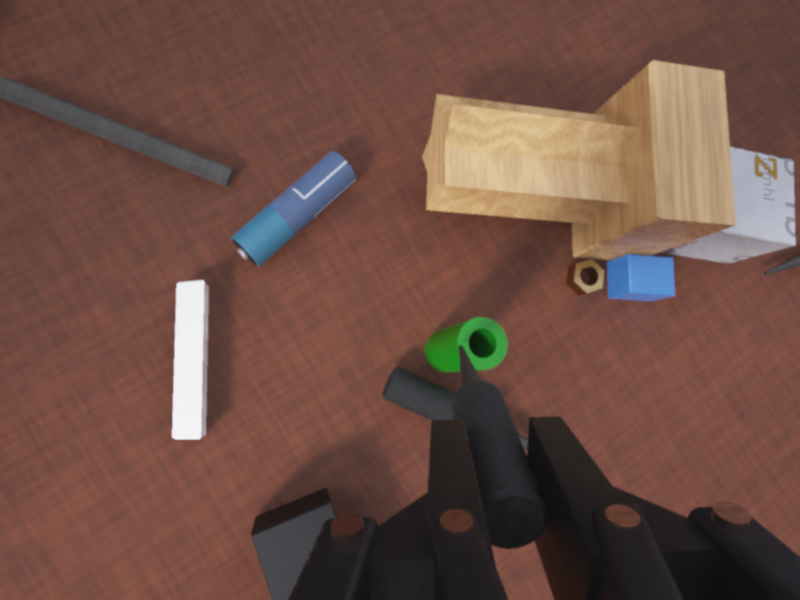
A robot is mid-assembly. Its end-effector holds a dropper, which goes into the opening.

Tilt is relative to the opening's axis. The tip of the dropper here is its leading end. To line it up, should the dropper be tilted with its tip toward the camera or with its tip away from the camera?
Tilt it 16° with its tip toward the camera.

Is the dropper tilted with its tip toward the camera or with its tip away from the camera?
It's tilted 16° with its tip away from the camera.

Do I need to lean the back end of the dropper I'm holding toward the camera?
No.

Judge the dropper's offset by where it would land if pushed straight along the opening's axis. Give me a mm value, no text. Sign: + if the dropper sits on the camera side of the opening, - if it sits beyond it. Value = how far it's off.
8.3

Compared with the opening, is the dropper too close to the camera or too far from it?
Too close

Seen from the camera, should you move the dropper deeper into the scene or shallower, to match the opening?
Deeper

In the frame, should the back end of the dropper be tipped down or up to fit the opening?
up

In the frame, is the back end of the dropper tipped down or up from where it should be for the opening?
down

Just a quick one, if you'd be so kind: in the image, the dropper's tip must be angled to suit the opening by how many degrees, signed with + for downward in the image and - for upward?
+24°
